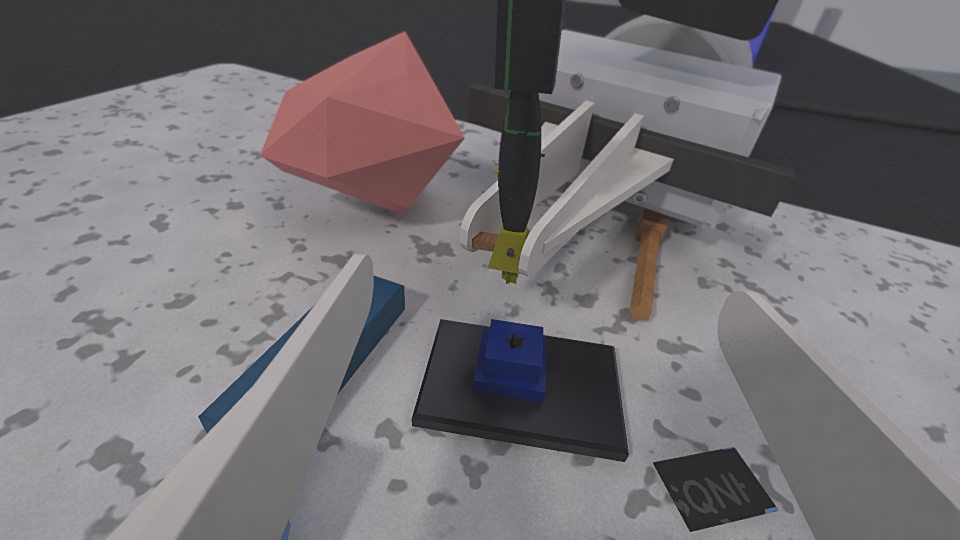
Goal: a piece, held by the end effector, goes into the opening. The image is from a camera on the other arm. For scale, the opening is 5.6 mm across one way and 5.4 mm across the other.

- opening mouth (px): [515, 341]
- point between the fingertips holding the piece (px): [492, 249]
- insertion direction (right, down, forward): [-0.08, 0.78, 0.62]
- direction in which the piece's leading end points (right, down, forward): [-0.02, 0.77, 0.64]
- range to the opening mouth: 11.7 cm
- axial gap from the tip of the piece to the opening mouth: 7.8 mm
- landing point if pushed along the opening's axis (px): [506, 301]
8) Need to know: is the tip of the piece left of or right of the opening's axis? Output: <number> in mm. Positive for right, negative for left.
-4.2
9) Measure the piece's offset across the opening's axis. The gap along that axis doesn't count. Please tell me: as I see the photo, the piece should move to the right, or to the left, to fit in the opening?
To the right
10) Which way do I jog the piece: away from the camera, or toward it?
toward
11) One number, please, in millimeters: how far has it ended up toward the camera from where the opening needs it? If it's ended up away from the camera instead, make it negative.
-14.5 mm
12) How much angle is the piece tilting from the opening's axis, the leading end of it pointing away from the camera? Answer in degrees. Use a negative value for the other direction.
2
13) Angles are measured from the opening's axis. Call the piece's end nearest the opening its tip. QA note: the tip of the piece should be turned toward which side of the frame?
Left
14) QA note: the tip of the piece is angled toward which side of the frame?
Right
